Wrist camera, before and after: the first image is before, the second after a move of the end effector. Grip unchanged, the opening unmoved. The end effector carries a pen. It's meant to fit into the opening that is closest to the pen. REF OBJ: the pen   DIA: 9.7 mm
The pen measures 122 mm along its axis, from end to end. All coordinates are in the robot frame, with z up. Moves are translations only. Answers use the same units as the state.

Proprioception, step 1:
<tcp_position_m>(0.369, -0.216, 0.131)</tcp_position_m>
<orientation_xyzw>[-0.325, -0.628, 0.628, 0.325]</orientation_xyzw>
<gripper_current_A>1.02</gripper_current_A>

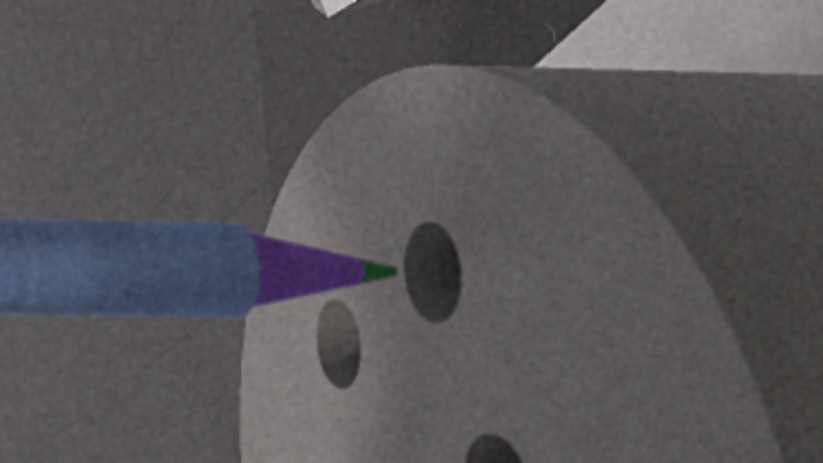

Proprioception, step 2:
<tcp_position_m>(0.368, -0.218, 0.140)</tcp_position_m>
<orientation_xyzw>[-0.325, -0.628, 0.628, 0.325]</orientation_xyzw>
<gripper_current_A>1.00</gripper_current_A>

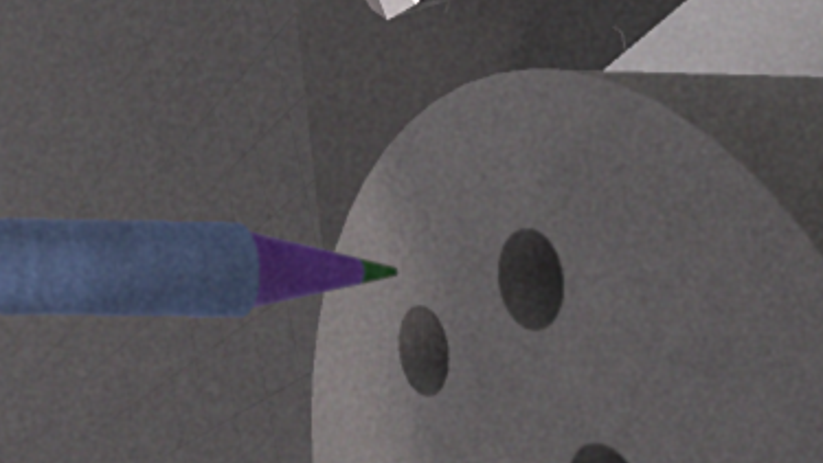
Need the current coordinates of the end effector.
(0.368, -0.218, 0.140)
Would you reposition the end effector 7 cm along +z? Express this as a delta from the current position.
(0.000, 0.000, 0.070)
